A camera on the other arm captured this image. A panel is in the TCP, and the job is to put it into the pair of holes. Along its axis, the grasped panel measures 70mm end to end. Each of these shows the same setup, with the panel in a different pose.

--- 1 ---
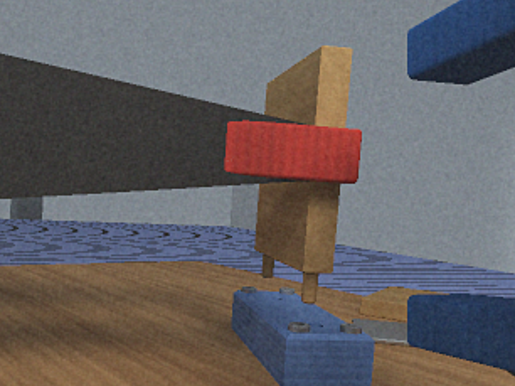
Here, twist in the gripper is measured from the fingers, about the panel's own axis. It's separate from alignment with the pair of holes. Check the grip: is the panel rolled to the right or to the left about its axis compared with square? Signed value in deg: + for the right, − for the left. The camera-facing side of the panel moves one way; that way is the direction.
0

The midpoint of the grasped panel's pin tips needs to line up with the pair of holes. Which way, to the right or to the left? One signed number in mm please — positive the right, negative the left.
3.3

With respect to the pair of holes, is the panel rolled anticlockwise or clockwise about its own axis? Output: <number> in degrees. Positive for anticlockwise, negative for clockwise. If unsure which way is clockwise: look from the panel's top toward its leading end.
0

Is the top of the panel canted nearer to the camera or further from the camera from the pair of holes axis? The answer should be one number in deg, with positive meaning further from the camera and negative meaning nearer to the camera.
0
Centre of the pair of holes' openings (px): (293, 310)
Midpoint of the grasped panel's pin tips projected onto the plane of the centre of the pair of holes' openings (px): (283, 321)

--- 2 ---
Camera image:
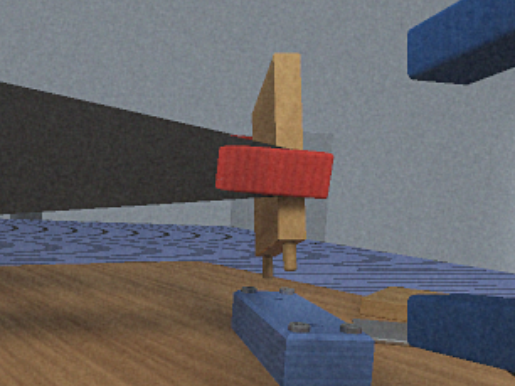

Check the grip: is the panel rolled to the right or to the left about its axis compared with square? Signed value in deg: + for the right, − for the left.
-8

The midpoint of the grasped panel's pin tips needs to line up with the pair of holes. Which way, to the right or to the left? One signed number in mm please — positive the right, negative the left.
6.4

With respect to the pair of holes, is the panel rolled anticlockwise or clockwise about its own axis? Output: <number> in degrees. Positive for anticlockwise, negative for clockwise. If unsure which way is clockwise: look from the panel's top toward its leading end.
-6

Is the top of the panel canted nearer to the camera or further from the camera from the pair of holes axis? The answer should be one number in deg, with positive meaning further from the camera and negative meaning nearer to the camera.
11
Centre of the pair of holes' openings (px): (293, 310)
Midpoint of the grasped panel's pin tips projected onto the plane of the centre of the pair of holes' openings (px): (275, 309)

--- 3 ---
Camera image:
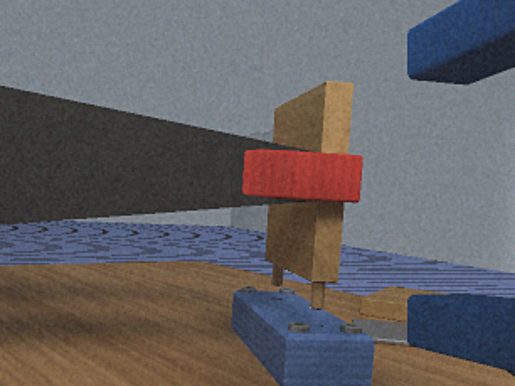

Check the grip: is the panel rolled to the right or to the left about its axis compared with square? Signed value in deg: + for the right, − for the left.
0

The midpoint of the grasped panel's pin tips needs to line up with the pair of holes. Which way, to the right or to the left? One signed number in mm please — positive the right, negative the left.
0.0

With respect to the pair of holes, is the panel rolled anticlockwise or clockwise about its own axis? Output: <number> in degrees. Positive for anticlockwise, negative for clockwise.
0

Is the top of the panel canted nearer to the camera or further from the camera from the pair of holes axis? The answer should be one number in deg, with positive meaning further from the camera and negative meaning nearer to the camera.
0
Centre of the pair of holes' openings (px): (293, 310)
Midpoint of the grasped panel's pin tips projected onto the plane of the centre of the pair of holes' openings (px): (293, 310)

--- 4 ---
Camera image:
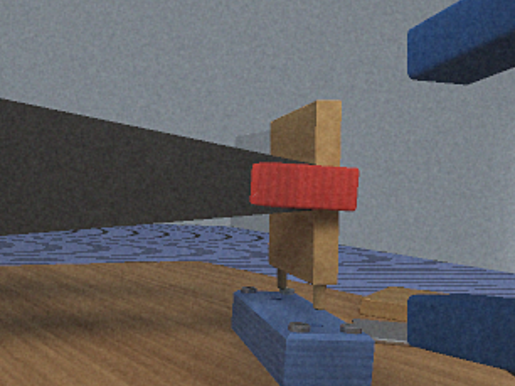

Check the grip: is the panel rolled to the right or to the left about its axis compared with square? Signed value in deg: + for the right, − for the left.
-2

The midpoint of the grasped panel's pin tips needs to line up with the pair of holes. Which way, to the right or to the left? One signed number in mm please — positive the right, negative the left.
-1.4

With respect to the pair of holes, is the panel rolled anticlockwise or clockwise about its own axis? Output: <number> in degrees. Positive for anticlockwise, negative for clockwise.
0

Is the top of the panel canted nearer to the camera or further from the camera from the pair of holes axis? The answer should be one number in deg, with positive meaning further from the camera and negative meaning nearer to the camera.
-1
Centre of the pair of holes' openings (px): (293, 310)
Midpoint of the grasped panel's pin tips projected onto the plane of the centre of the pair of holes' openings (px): (298, 303)

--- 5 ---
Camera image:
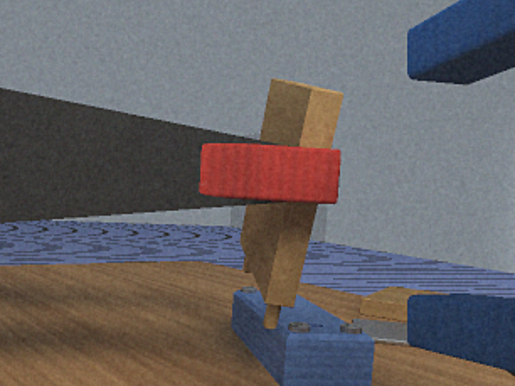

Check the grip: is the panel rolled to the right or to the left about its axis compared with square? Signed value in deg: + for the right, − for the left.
1

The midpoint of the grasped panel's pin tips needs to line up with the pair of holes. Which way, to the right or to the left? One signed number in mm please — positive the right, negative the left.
12.8

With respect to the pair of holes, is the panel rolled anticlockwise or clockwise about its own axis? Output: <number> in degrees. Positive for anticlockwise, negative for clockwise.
-3

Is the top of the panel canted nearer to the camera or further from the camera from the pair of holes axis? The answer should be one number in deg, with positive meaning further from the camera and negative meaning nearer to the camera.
-12
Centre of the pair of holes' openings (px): (293, 310)
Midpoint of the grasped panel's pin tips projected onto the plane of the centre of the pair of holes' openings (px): (256, 315)

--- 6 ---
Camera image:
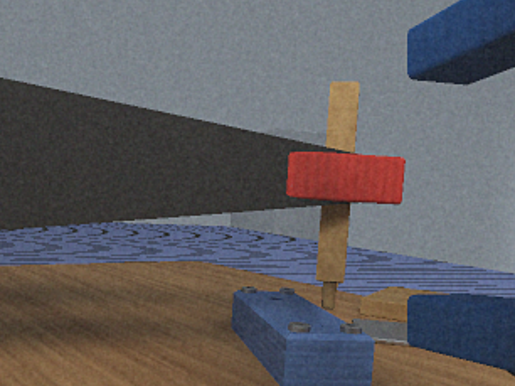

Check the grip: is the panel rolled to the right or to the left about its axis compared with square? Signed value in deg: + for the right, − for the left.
-23

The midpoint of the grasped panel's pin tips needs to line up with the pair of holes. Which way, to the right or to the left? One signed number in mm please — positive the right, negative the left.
-12.6

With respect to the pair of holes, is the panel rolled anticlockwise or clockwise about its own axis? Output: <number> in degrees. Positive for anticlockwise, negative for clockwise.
-23

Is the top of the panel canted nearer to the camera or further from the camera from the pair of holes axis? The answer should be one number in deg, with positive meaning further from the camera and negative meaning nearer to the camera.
0
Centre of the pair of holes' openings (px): (293, 310)
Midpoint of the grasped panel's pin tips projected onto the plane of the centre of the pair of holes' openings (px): (329, 312)

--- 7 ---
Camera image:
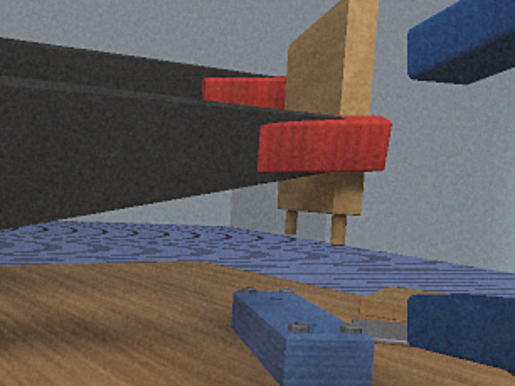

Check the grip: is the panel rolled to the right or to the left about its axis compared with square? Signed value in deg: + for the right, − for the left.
-1

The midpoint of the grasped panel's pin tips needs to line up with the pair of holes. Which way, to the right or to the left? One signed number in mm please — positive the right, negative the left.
-4.1

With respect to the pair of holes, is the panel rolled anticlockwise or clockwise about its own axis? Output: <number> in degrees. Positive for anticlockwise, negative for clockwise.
0

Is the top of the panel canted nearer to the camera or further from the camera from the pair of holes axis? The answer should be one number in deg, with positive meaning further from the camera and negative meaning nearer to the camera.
0
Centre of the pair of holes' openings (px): (293, 310)
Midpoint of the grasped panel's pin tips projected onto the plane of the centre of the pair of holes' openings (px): (305, 318)

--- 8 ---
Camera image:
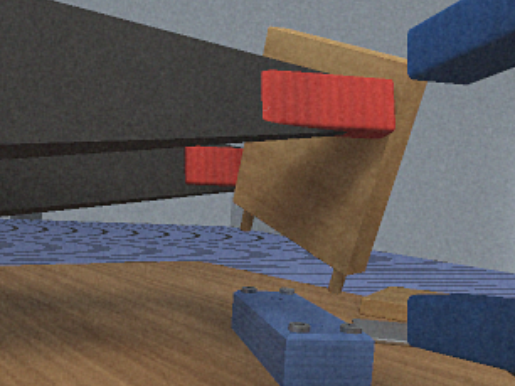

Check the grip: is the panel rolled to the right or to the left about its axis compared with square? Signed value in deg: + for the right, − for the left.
24

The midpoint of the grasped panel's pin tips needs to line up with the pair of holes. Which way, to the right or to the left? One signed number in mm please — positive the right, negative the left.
4.0

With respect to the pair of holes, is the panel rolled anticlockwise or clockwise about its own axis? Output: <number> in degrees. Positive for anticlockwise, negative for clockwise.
27

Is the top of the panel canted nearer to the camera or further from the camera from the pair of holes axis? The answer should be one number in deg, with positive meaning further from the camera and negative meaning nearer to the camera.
-19
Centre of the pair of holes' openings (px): (293, 310)
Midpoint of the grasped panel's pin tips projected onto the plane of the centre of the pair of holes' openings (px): (281, 315)
